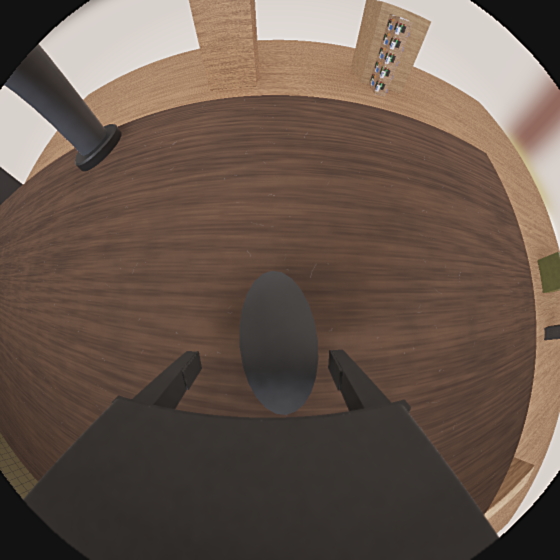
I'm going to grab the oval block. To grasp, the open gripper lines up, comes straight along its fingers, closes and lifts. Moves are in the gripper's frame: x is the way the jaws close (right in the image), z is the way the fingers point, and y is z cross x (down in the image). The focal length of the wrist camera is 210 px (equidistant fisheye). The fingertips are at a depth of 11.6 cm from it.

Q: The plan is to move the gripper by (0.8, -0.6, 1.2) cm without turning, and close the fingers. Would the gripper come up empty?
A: No
